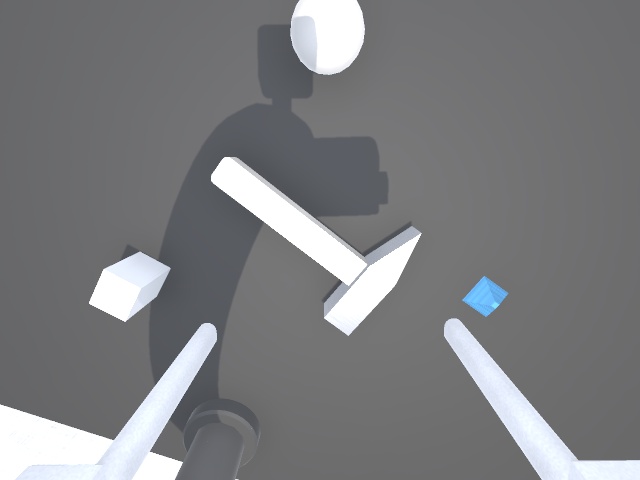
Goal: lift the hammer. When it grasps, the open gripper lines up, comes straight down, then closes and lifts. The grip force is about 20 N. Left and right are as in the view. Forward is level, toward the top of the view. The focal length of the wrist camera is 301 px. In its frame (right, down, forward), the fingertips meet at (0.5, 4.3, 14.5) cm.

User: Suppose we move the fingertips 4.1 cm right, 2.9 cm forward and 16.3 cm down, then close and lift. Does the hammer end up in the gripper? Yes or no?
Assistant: No
